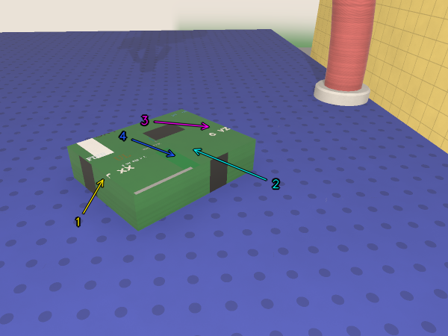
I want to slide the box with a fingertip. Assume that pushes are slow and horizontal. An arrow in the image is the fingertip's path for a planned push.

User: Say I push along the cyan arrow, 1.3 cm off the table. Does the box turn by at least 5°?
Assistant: Yes
